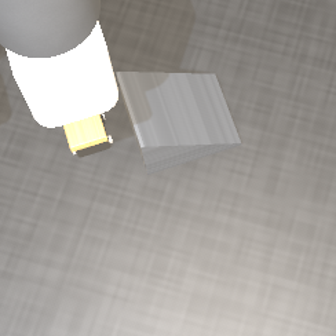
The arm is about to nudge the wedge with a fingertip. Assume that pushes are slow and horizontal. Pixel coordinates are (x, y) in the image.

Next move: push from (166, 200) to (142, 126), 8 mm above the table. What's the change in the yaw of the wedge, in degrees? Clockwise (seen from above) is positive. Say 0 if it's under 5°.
35
